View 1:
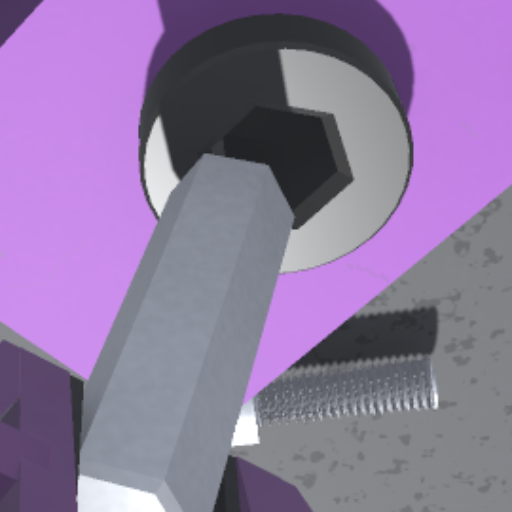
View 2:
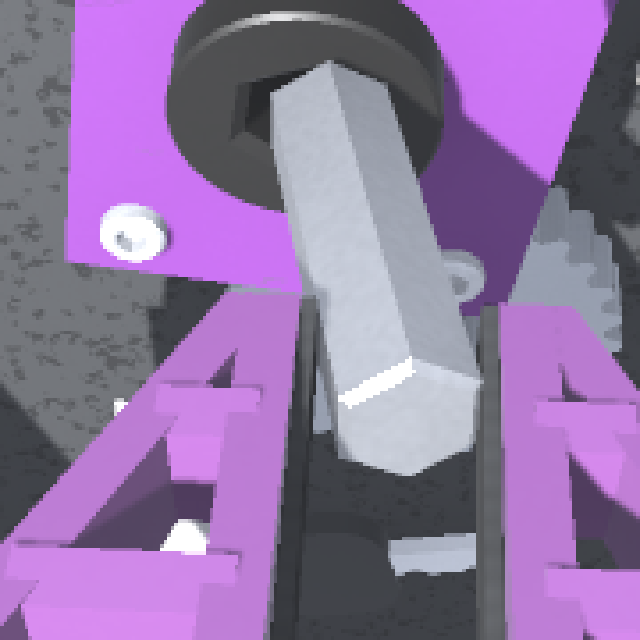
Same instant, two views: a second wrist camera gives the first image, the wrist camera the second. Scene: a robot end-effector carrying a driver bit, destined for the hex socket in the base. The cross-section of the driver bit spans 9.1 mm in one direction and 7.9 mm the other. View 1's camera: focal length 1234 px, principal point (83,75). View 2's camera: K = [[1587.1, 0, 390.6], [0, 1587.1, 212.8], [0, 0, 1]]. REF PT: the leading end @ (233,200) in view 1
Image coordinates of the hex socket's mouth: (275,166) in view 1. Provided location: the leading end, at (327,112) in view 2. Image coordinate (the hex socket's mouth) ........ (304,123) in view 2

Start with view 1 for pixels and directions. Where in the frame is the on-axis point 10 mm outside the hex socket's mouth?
(290,246)
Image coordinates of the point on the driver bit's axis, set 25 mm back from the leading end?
(144,449)
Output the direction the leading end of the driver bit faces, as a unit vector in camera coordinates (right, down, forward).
[0.30, -0.47, 0.83]
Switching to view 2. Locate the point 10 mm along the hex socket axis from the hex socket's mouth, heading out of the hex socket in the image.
(294,226)
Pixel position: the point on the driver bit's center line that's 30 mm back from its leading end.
(408,415)
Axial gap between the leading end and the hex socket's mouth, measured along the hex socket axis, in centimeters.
0.20 cm
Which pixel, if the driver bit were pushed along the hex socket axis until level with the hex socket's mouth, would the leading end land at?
(329,92)
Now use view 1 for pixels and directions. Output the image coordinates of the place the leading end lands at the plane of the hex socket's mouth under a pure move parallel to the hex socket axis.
(231,185)
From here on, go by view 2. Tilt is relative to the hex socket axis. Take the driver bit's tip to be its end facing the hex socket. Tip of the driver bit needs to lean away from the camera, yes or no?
No
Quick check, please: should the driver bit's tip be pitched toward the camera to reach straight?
Yes
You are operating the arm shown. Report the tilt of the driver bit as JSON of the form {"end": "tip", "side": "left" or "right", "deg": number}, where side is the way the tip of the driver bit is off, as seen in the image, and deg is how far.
{"end": "tip", "side": "left", "deg": 11}
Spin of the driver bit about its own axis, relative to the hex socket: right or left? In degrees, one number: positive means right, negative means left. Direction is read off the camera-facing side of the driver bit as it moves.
-8
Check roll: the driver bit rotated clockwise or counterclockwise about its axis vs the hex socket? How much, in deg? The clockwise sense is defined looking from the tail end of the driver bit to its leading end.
counterclockwise, 8 deg
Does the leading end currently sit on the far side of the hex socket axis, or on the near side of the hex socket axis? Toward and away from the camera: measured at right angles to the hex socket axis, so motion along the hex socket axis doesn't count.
near side
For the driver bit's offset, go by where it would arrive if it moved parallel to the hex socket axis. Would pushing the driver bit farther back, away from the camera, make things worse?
No
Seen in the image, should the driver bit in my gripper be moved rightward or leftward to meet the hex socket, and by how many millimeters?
Leftward, 1.6 mm
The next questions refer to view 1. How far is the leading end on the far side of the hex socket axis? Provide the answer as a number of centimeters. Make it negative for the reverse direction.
0.11
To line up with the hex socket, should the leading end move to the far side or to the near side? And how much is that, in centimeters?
near side, 0.11 cm
